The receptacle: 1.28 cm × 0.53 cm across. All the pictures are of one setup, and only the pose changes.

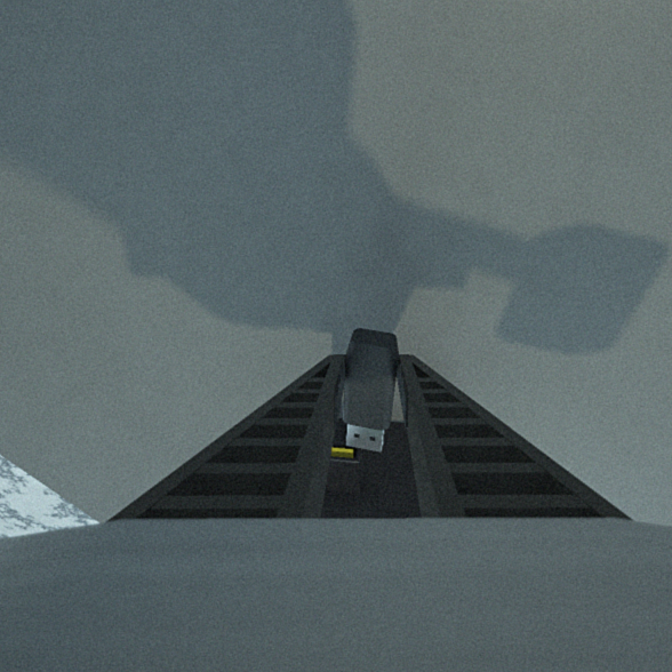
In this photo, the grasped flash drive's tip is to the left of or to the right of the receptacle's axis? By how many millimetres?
right, 9.0 mm
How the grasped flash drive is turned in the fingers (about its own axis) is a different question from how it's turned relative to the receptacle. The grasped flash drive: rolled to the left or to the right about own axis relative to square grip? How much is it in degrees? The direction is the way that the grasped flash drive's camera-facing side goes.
left, 11 deg
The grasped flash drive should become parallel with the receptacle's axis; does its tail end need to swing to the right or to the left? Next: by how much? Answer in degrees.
left, 4 deg
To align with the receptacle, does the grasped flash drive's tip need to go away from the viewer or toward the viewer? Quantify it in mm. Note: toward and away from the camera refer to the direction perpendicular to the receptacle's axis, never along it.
away, 6.0 mm
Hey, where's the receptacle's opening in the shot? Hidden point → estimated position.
(339, 450)
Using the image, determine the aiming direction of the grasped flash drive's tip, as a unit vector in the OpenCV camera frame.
[-0.07, 0.86, 0.51]

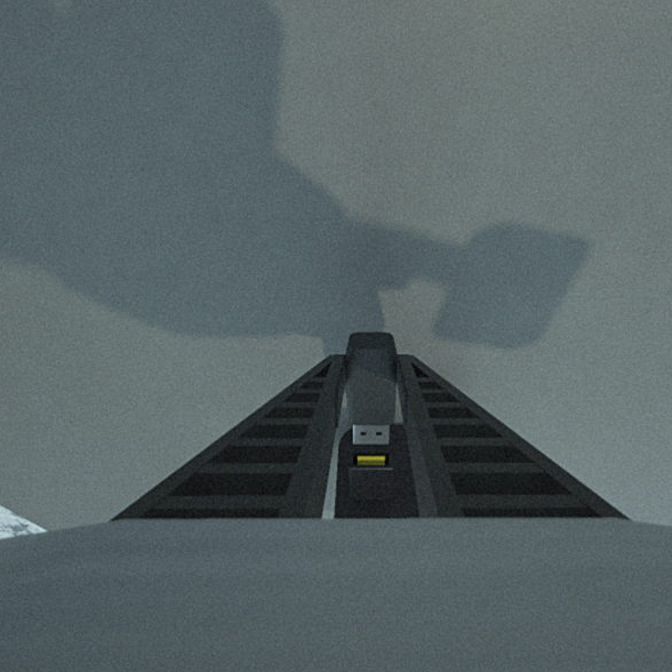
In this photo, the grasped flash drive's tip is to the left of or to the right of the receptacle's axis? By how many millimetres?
0.0 mm
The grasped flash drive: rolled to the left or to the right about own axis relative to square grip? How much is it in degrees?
0 deg
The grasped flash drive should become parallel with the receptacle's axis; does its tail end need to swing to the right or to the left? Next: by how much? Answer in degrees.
0 deg
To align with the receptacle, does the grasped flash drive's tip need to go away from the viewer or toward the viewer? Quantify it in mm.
0.0 mm
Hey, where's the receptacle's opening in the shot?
(371, 458)
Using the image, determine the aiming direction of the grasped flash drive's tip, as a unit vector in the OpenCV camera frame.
[-0.01, 0.82, 0.57]
